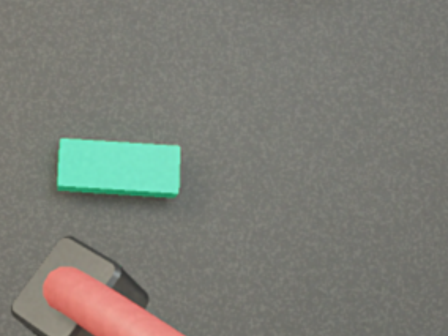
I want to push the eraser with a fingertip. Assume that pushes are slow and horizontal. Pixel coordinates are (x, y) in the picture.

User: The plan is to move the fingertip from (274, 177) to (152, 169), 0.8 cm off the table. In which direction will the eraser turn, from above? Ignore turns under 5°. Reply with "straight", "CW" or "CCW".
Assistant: straight
